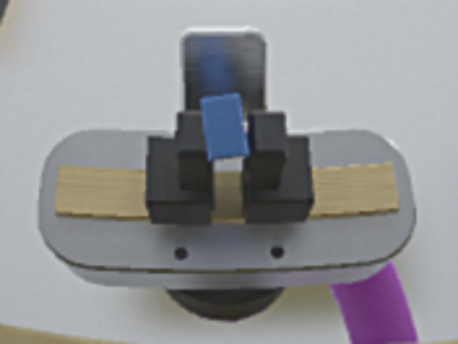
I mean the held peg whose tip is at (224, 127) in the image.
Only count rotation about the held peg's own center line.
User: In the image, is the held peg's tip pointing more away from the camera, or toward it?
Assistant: Toward
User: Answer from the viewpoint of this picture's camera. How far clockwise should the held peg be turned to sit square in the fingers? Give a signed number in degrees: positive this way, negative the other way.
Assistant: 8
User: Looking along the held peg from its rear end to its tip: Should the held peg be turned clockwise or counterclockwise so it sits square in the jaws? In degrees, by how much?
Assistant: Counterclockwise, 8 degrees
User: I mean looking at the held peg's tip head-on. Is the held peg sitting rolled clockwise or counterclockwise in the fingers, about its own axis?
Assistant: Counterclockwise
